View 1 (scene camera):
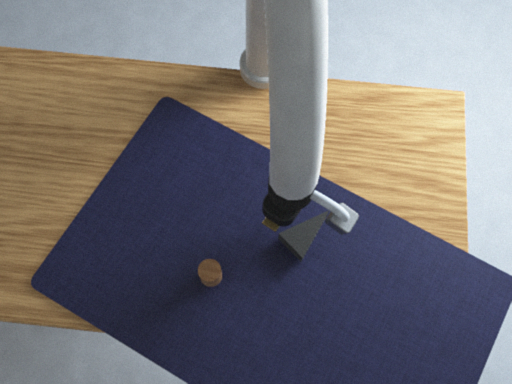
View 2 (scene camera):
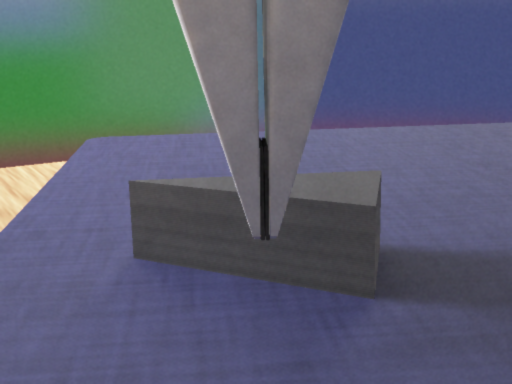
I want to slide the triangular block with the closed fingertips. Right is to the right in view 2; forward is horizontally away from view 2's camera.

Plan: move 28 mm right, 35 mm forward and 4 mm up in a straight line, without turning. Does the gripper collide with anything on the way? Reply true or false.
true
